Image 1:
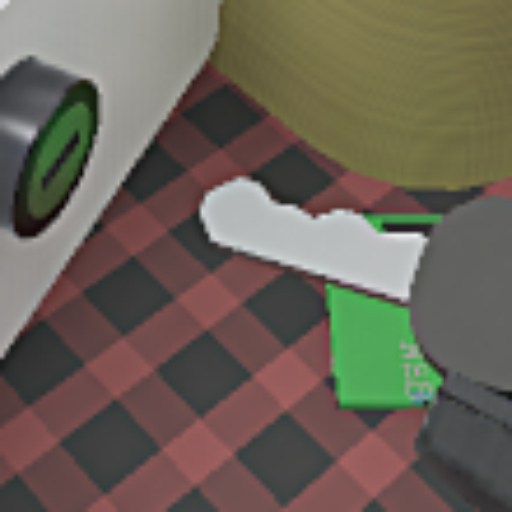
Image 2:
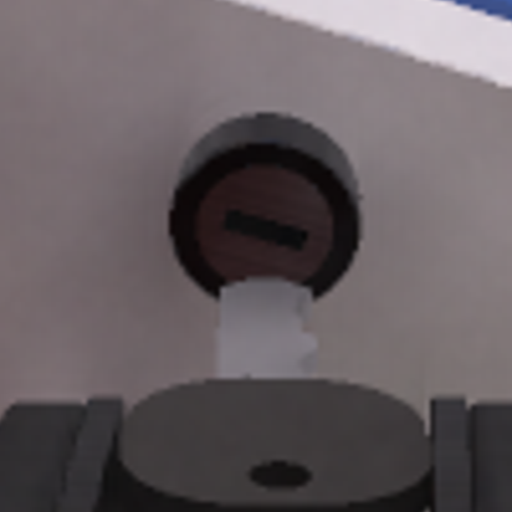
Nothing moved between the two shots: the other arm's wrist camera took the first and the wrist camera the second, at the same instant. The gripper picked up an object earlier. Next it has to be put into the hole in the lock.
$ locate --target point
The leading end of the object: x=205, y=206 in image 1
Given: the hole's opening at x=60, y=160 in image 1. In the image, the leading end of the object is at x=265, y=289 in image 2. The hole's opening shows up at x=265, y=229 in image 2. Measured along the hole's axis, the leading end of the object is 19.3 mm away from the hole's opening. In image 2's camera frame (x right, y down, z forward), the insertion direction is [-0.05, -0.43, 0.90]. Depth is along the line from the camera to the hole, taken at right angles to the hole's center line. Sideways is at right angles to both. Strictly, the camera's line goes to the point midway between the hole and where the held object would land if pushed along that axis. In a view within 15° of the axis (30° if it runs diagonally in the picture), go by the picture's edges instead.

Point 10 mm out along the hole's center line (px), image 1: x=133, y=191
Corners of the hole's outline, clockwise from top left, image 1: x=78, y=127, x=79, y=141, x=41, y=193, x=40, y=179
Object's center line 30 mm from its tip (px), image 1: x=456, y=280
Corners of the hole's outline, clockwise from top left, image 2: x=227, y=207, x=308, y=230, x=301, y=251, x=221, y=228
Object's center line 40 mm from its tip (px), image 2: x=278, y=480
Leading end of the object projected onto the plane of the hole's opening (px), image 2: x=272, y=206
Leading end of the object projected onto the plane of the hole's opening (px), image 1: x=59, y=144

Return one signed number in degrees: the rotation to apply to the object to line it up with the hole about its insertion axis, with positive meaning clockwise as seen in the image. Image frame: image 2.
15

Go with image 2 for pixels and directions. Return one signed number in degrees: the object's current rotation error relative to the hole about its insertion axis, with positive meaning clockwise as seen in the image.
-15

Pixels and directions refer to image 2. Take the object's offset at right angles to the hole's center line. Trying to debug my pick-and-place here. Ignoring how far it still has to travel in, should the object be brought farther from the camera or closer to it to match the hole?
Farther

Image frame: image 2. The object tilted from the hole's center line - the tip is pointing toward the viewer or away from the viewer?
Away
